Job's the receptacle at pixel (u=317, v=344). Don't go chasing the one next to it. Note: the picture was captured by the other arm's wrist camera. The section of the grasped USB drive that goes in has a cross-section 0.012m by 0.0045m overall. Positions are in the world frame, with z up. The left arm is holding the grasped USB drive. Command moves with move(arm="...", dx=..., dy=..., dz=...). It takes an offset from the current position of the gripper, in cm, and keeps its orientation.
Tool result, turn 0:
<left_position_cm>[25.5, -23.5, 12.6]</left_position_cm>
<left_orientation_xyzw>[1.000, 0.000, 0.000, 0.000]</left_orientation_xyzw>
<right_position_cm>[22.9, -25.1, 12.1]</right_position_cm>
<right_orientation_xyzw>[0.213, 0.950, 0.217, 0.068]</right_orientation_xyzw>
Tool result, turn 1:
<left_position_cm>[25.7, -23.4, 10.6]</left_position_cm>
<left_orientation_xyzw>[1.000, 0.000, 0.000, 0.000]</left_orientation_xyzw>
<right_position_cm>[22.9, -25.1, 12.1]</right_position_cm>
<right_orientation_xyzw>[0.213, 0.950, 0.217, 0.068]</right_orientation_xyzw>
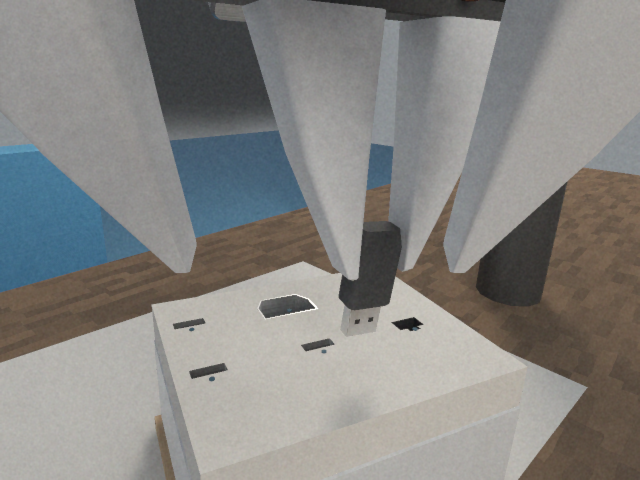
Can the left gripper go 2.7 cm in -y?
move(arm="left", dx=0.0, dy=-2.7, dz=0.0)
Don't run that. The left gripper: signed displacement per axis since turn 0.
[0.2, 0.1, -2.0]
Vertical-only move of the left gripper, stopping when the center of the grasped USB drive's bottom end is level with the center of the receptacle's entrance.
move(arm="left", dx=0.0, dy=0.0, dz=-1.3)
